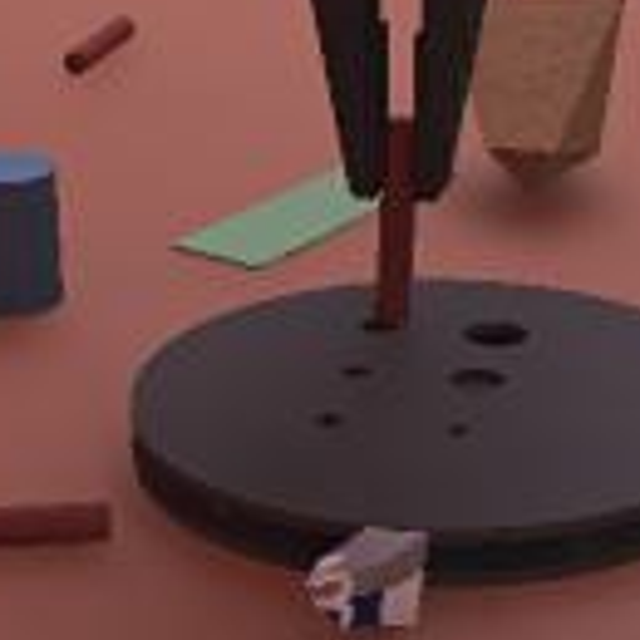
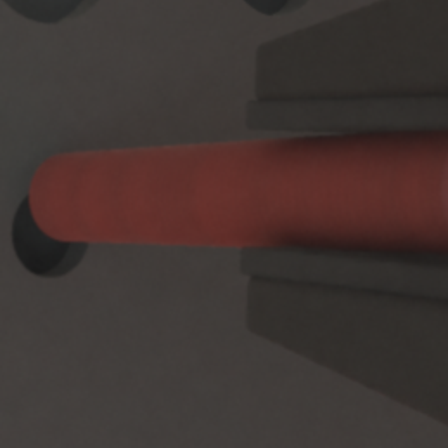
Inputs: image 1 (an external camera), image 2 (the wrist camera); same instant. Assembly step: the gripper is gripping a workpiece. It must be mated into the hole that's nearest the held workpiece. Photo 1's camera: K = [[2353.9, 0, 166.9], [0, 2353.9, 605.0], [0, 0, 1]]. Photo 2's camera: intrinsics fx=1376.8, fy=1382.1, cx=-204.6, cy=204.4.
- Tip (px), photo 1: (392, 320)
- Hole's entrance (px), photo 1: (378, 325)
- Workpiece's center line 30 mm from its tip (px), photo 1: (400, 167)
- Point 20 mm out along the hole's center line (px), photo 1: (379, 224)
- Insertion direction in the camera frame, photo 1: [0.04, 0.88, 0.48]
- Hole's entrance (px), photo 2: (51, 231)
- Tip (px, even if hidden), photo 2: (62, 197)
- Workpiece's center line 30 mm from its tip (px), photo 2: (365, 192)
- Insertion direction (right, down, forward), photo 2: [-0.39, -0.04, 0.92]
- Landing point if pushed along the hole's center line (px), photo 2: (53, 196)
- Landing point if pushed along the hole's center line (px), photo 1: (392, 327)

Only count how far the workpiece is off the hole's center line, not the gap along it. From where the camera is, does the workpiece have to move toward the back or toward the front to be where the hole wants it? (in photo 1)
back

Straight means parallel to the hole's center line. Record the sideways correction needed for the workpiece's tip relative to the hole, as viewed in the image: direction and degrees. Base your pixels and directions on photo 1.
Right, 2°

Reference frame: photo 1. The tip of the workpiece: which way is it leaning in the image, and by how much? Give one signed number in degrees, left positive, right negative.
2°

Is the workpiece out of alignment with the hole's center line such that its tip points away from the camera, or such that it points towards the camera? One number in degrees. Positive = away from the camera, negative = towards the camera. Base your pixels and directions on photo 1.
1

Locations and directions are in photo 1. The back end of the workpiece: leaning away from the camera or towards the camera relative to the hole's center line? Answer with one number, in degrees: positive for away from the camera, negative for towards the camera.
-1
